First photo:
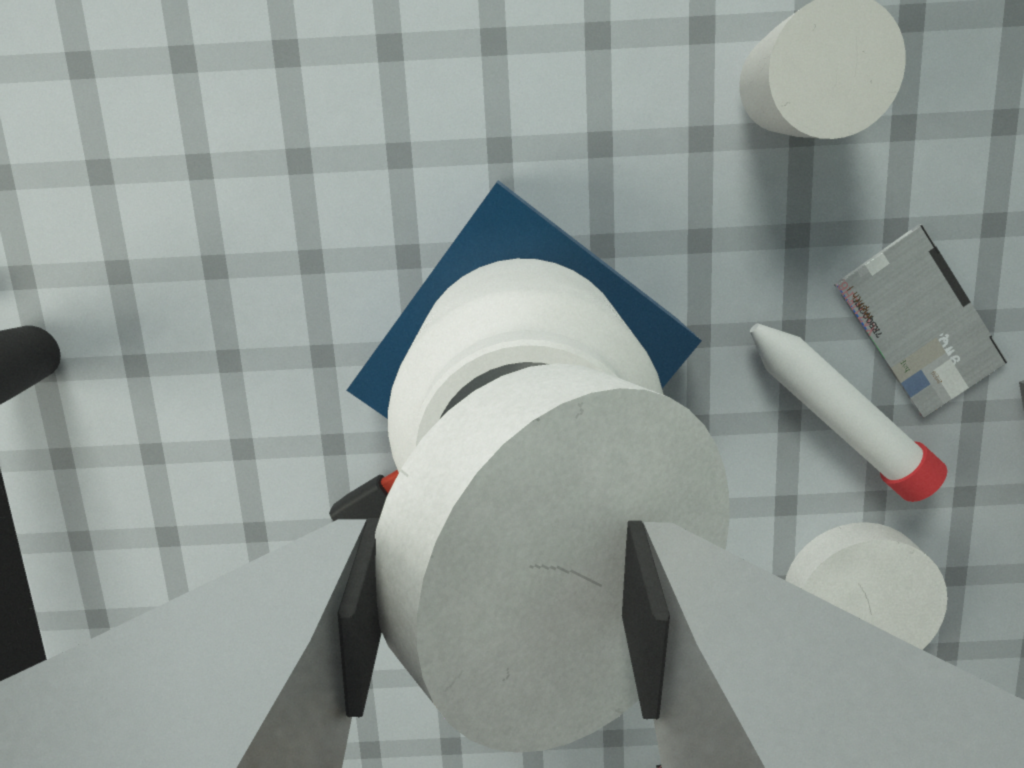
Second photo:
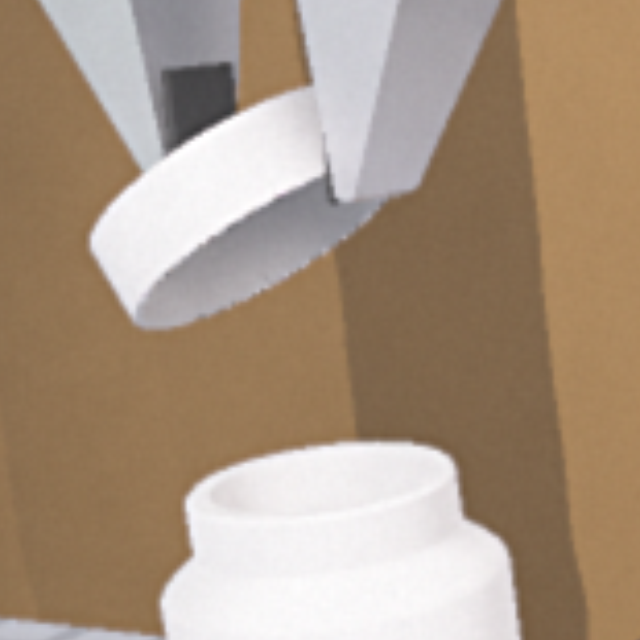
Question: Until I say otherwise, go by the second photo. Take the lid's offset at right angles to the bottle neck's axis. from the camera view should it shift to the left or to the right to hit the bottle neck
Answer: to the right
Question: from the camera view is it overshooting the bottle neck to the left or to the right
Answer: to the left
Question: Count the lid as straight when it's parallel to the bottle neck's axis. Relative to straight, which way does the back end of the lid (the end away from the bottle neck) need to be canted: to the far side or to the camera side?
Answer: Camera side
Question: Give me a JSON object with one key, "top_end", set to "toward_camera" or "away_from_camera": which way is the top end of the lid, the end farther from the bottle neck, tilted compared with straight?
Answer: {"top_end": "away_from_camera"}
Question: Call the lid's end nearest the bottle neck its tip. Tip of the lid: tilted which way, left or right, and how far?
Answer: 21° to the right
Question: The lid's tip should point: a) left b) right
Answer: a
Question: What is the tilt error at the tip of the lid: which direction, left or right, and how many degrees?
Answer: Right, 21°
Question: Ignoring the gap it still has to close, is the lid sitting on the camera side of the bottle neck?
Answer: Yes
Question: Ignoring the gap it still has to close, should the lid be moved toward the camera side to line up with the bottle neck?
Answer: No
